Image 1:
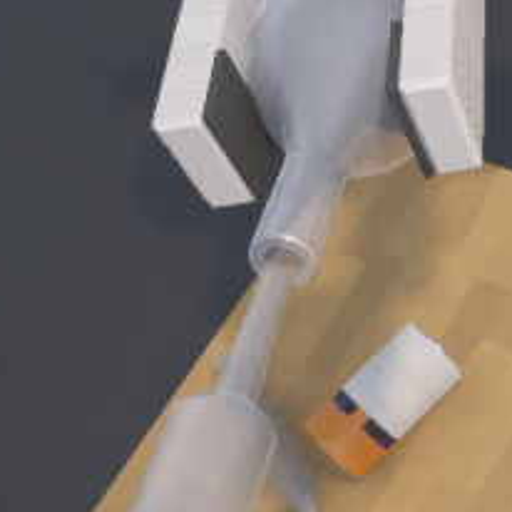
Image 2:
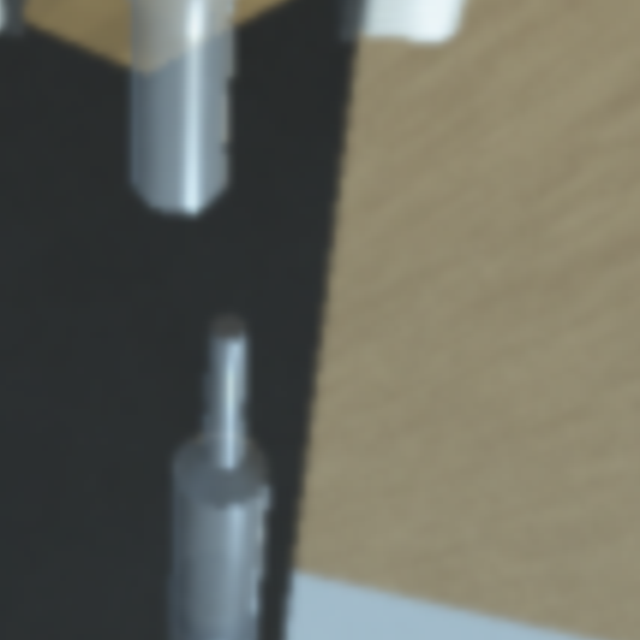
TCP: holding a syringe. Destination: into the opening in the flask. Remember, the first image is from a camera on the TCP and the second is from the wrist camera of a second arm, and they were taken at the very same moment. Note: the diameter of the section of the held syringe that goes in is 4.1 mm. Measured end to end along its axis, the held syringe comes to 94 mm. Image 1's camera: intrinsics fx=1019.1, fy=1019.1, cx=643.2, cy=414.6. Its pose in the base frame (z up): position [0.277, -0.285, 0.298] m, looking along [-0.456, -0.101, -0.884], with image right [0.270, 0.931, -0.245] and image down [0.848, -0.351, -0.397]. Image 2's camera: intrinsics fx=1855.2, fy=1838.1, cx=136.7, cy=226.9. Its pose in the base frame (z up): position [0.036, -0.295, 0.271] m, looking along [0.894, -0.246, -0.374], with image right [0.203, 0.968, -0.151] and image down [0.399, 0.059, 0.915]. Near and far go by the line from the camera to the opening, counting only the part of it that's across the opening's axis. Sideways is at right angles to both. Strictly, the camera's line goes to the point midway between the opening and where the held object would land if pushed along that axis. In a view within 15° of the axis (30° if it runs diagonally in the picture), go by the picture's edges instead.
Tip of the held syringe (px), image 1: [277, 280]
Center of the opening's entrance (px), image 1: [282, 263]
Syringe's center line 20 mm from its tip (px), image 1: [232, 403]
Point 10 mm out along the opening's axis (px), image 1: [264, 312]
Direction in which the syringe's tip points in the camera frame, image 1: [-0.04, -0.70, 0.71]
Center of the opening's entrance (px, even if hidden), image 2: [178, 180]
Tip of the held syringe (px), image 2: [228, 328]
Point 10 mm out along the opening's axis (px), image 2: [176, 252]
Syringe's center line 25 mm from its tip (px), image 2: [220, 477]
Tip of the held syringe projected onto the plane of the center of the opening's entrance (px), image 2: [233, 234]
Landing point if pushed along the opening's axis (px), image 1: [301, 213]

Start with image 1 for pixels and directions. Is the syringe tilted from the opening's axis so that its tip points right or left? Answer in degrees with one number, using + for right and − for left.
0

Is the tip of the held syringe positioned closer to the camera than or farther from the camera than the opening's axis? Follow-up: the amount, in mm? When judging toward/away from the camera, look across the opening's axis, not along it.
8 mm closer

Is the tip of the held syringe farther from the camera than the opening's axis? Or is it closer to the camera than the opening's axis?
Closer

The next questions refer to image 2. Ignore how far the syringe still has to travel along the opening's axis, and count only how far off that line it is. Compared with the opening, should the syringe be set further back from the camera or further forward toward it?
Further back

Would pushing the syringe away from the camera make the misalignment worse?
No
